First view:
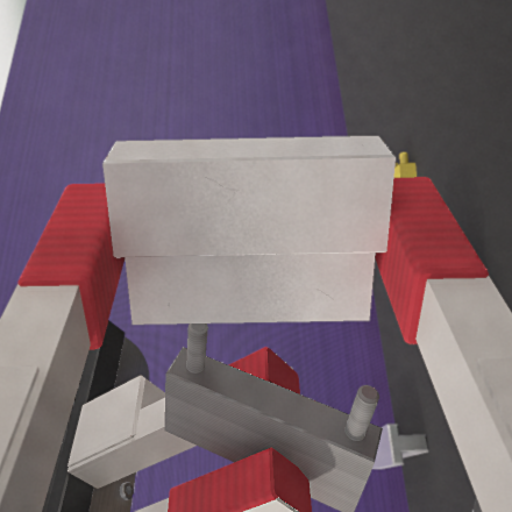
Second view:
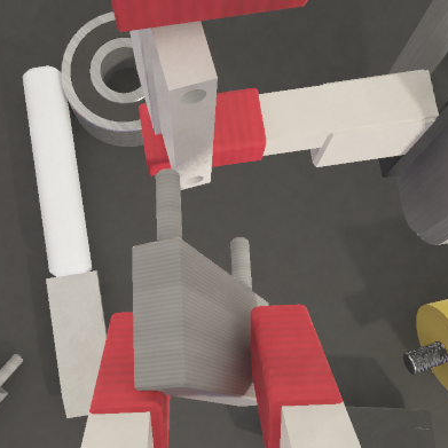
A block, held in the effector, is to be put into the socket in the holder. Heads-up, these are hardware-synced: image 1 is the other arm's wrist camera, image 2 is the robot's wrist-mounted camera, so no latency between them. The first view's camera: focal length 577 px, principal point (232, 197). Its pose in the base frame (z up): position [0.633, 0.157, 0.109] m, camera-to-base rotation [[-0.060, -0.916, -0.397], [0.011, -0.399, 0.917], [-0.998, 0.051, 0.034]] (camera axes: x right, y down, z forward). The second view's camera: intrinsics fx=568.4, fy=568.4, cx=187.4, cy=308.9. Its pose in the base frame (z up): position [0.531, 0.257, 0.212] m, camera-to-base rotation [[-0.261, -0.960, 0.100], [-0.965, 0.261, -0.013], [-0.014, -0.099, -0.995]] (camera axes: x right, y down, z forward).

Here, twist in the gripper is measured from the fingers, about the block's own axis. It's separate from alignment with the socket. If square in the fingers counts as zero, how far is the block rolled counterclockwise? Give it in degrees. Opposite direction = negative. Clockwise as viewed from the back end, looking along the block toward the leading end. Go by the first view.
+23

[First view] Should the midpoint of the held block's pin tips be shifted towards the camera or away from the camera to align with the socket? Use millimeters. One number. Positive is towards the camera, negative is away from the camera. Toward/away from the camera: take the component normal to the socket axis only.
+0.3

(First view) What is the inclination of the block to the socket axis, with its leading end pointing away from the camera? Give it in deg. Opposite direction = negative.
-12

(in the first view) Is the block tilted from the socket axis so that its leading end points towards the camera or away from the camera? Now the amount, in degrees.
12° towards

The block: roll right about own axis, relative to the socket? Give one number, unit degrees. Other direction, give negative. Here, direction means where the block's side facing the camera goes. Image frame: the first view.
-23

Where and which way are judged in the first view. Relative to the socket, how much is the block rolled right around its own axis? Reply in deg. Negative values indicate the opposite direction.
-23

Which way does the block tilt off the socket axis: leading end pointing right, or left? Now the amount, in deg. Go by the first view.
7° right

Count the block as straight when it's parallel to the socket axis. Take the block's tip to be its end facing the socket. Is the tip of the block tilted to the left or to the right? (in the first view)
The tip is tilted to the right.
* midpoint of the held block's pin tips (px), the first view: (280, 357)
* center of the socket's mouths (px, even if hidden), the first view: (250, 310)
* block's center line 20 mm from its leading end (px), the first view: (268, 417)
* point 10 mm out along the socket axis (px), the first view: (250, 354)
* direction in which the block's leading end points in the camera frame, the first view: [0.08, -0.80, -0.59]
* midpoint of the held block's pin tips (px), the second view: (208, 210)
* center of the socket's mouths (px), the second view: (193, 145)
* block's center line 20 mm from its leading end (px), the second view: (213, 312)
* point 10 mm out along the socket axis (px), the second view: (208, 196)
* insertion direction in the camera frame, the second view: [-0.26, -0.96, 0.14]
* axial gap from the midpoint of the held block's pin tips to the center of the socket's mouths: 11.0 mm
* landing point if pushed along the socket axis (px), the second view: (193, 158)
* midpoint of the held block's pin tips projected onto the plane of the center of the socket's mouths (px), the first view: (280, 309)

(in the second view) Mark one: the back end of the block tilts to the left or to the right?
left

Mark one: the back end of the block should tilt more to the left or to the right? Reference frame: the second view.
right
